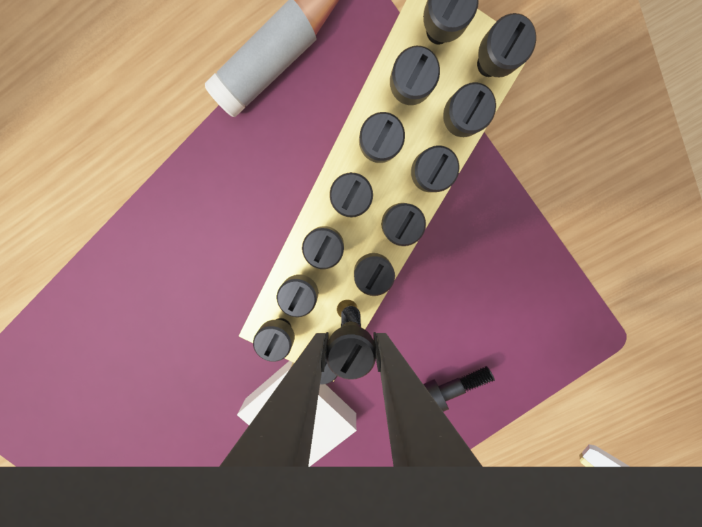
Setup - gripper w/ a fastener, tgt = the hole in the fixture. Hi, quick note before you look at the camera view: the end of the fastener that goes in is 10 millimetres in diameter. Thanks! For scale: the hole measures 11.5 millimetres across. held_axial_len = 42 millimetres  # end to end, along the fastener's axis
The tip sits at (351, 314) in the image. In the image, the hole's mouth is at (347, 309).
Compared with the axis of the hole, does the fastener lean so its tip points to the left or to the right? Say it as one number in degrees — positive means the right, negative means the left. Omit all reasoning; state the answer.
-0.1
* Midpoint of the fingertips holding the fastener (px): (351, 336)
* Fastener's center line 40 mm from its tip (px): (351, 355)
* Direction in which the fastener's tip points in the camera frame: [0.00, -0.23, 0.97]
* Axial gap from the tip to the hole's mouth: 6.3 mm
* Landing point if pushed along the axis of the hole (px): (351, 309)
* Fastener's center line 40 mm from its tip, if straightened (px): (350, 355)
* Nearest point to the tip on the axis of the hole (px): (347, 314)
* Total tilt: 0.1°
